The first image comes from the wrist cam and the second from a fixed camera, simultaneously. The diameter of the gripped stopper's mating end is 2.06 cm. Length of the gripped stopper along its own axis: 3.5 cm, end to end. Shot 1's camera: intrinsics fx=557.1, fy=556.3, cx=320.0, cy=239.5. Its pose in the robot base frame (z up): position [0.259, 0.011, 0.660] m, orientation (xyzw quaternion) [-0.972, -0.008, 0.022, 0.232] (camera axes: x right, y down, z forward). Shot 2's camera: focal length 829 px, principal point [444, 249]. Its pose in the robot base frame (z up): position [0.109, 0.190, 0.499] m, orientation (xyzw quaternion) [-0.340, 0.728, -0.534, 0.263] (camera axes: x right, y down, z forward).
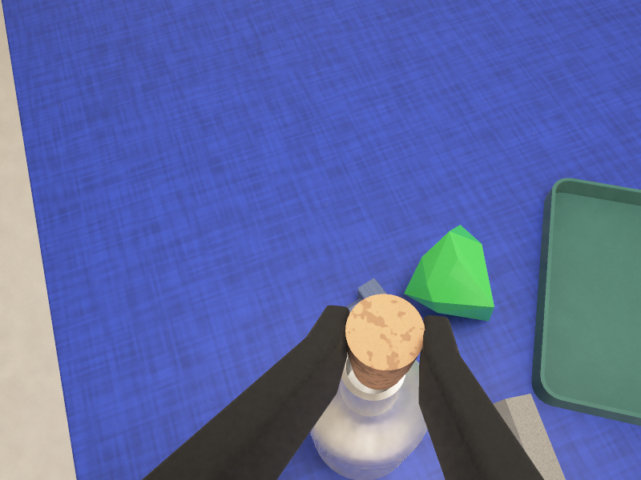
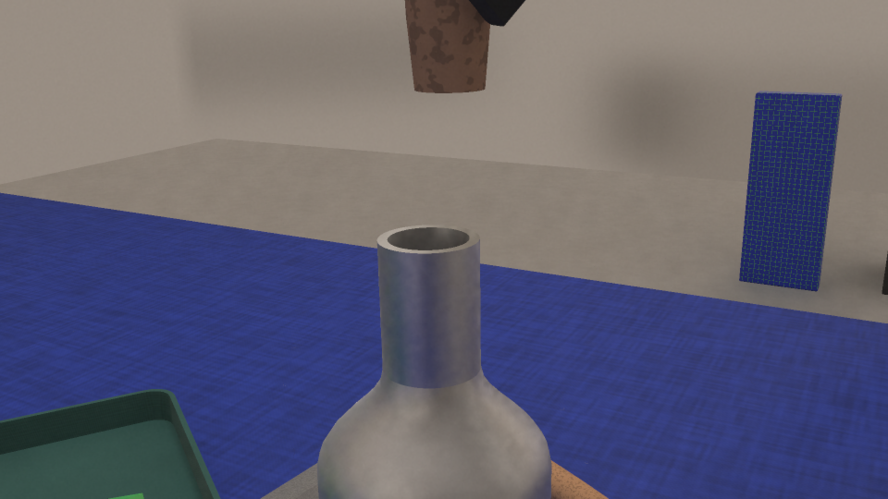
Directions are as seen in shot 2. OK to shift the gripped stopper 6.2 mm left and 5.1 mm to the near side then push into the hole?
Yes. It's already straight, so go ahead.

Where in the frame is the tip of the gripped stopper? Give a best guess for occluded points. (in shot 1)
[378, 363]

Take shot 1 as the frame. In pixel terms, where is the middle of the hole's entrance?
[372, 366]

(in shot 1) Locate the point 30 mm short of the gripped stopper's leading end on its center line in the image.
[384, 336]

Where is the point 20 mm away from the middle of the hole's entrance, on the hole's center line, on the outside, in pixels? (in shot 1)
[375, 353]

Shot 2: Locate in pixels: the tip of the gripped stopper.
[449, 89]

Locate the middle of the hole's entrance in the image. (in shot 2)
[428, 238]

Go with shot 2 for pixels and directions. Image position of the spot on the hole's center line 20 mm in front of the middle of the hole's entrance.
[426, 161]

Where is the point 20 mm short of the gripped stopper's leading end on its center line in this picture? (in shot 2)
[448, 5]

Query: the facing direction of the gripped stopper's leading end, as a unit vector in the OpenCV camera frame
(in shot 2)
[0.02, 0.96, 0.29]

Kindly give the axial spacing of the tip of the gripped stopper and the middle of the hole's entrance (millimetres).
36.9 mm

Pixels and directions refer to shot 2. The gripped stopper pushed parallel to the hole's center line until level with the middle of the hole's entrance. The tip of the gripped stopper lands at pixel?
[452, 232]

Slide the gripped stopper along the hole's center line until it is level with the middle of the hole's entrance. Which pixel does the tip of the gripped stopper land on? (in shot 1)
[373, 387]
